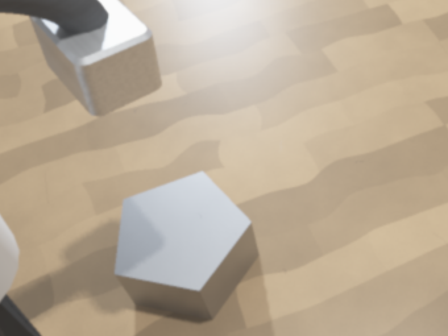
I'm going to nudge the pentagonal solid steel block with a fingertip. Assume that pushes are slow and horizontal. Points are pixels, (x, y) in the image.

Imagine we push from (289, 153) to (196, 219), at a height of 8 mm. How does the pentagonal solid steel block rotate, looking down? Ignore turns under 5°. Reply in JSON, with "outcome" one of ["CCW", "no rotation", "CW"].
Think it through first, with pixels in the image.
In the image, it goes mostly left.
The center of mass is at (186, 246). Projected to the push's height, it's at (189, 254).
The push's line passes above the center of mass.
Pushing left, above the center of mass, turns it counterclockwise.
Answer: {"outcome": "CCW"}
